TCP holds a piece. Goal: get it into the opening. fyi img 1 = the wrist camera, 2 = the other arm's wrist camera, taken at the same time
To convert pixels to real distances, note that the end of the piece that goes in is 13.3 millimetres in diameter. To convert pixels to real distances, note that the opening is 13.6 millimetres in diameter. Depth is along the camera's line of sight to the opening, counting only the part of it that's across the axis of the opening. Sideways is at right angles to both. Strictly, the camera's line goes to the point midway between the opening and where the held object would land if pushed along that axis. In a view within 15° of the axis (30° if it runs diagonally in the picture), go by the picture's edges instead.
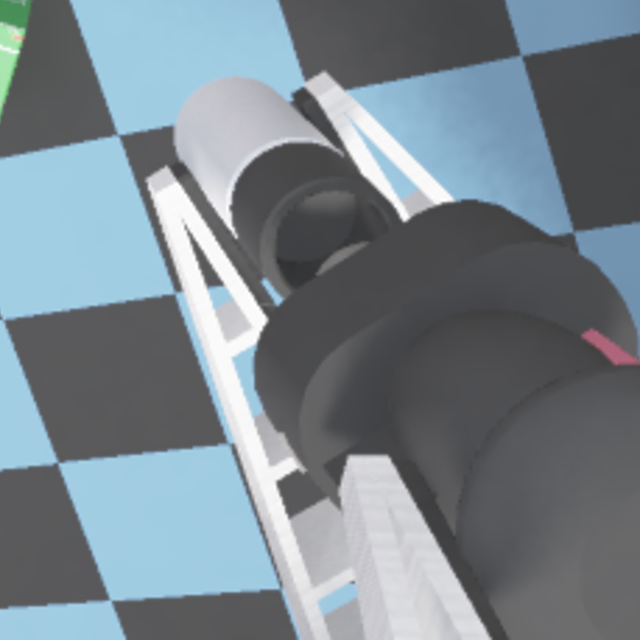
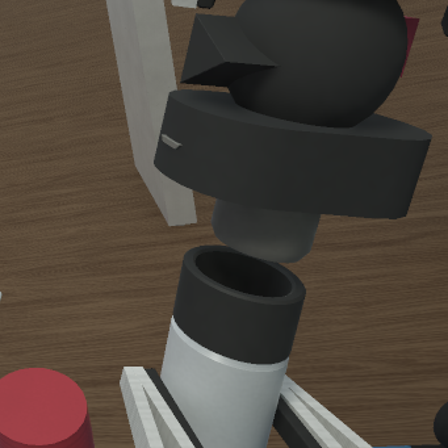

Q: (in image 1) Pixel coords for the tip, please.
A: (363, 294)
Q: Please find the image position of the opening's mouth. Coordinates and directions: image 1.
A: (334, 248)
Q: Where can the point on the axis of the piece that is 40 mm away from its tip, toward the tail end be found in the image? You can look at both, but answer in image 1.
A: (586, 496)
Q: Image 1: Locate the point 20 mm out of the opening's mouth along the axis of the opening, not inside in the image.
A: (413, 337)
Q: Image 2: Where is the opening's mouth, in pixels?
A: (242, 270)
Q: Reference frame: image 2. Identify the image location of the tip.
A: (256, 244)
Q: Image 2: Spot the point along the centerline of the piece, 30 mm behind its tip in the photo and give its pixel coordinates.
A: (306, 61)
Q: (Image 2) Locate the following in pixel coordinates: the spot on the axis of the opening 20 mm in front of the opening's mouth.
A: (267, 159)
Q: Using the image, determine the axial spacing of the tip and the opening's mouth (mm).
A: 6.4 mm
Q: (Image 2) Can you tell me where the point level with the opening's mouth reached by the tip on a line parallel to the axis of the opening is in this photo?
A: (248, 279)
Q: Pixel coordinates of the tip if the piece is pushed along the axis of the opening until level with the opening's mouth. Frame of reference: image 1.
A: (340, 267)
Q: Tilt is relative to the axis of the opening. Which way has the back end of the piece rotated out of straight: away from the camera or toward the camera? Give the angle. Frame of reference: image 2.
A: Away from the camera, 4.5°
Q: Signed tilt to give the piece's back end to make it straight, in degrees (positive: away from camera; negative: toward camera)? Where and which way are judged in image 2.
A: -4.5°
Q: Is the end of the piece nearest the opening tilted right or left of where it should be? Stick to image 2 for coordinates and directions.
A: left
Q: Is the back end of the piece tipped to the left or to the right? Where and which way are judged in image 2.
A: right
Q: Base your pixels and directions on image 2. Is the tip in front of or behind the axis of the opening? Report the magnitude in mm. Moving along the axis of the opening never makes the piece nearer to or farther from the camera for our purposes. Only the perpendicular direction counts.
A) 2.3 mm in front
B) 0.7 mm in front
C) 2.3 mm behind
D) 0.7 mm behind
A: A
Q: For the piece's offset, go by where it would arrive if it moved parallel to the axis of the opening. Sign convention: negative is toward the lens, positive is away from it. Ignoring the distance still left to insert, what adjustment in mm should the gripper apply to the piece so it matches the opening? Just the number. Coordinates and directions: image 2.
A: 2.3
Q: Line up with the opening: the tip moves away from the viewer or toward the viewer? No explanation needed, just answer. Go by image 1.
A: Toward
